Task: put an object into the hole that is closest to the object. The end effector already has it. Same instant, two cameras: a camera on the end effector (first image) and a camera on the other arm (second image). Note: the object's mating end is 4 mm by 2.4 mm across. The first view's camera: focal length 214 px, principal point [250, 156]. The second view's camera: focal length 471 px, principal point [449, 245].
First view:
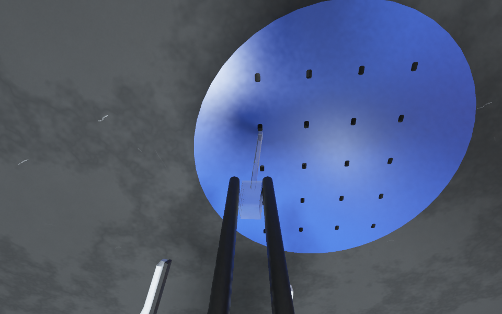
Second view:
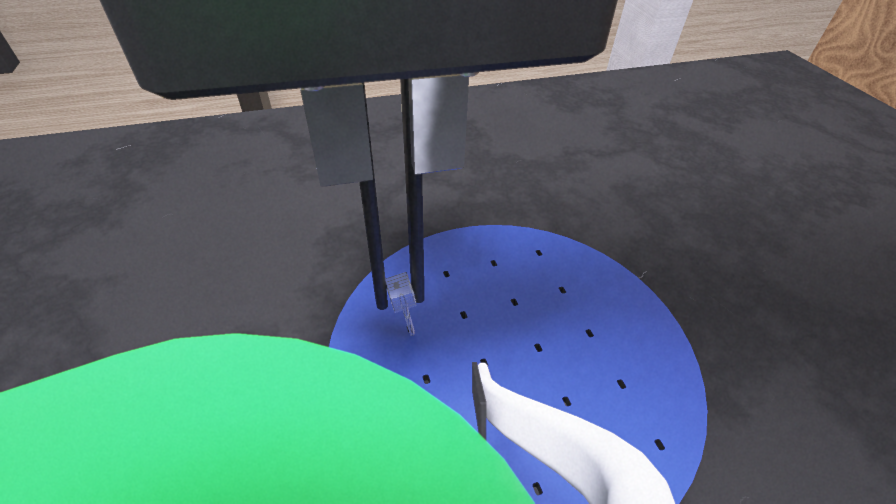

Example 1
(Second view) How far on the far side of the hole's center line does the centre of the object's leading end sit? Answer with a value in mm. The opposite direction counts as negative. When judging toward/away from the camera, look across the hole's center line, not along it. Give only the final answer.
-3.0

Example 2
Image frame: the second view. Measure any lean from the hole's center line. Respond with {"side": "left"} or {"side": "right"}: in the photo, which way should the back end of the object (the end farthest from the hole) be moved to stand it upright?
{"side": "right"}

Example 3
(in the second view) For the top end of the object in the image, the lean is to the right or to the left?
left

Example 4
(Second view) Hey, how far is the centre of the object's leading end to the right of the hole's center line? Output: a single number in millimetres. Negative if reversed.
0.7

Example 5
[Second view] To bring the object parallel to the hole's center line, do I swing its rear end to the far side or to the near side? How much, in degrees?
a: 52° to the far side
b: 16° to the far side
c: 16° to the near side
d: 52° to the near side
b

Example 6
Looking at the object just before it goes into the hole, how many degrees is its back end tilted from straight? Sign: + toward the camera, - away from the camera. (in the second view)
+16°

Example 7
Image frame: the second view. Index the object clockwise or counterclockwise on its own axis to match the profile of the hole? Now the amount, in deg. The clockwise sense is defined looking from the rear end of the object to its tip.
Hard to tell from this view: somewhere between 29° clockwise and 5° counterclockwise. A closer look or another angle would help.

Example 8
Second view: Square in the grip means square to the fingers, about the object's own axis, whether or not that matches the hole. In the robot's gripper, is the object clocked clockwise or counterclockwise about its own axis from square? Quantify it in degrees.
Can't tell exactly from this view: somewhere between 19° clockwise and 15° counterclockwise. A closer look or another angle would help.
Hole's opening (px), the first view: [260, 127]
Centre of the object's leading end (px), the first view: [260, 133]
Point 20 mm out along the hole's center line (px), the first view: [261, 140]
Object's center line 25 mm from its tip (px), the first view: [256, 162]
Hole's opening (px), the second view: [410, 328]
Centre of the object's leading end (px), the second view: [411, 331]
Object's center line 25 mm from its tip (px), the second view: [406, 313]
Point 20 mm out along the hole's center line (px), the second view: [408, 302]
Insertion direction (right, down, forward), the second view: [-0.03, 0.70, 0.71]
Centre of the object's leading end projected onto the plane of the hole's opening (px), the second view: [412, 333]
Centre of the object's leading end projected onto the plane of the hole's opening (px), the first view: [260, 132]
